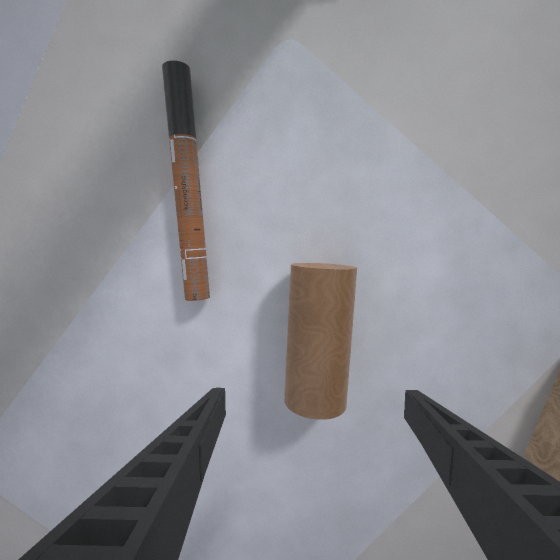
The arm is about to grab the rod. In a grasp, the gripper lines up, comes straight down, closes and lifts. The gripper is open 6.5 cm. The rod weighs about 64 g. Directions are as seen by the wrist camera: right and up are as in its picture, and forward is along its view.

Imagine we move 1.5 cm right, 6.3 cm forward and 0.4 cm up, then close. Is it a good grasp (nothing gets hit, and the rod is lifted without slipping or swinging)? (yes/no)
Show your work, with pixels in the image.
Open fingertips: (272, 350) and (386, 351)
Their height above the table: 3.6 cm
Way in: clear.
The fingers overlap it by 0.4 cm from their tips.
They meet a corner or a slope.
That's too steep for friction to hold.
Answer: no

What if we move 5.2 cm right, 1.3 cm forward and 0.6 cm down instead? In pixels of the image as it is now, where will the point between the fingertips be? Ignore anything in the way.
(438, 403)

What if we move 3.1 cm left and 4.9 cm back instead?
(188, 500)
